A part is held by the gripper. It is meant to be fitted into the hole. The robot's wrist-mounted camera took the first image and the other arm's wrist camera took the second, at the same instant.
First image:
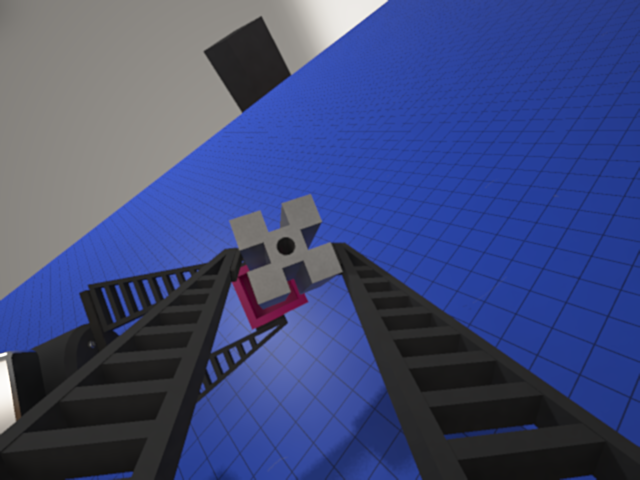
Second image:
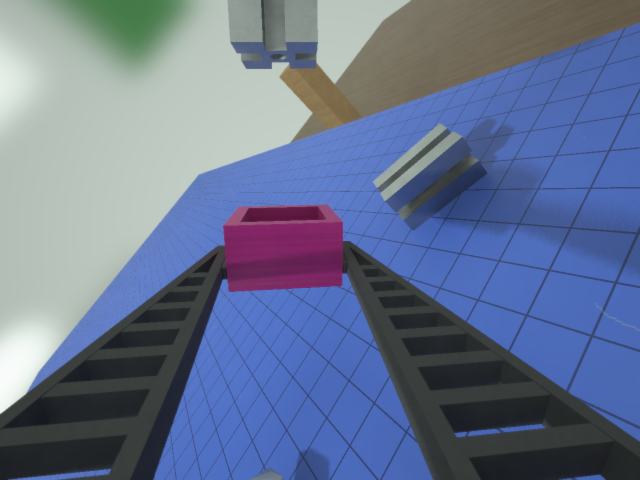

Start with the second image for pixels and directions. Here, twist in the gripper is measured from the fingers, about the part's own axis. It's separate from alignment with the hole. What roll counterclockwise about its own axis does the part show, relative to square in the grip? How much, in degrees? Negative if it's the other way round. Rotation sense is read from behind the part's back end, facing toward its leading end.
18
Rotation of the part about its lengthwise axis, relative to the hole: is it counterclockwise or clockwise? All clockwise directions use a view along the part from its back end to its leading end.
Clockwise
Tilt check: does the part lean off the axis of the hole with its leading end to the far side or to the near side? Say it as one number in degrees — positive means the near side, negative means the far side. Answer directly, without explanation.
3
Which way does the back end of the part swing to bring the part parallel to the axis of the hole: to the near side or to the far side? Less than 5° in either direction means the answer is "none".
none
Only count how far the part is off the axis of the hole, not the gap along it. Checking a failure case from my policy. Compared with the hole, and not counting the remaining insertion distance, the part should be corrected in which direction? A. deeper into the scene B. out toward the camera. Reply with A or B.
B
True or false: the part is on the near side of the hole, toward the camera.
False
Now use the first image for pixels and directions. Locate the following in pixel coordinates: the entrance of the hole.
(268,287)
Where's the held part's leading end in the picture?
(281,269)
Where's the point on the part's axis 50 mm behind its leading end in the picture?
(285,248)
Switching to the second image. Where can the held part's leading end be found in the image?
(278,56)
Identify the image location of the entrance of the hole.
(283,213)
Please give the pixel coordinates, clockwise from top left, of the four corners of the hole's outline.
(248,208), (317,206), (327,219), (240,222)
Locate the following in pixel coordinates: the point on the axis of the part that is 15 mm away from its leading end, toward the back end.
(276,13)
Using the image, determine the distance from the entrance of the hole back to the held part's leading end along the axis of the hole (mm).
59.5 mm
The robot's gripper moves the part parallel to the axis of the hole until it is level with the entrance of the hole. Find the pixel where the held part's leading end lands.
(283,208)
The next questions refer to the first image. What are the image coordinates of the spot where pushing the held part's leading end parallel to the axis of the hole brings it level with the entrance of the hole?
(283,280)
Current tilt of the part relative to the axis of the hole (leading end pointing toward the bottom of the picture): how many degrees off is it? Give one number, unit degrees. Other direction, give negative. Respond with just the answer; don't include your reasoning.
1
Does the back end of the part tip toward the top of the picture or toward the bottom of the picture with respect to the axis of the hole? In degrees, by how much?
Up, 1°
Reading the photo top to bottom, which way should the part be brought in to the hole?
Toward the bottom
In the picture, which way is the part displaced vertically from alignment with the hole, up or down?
Up
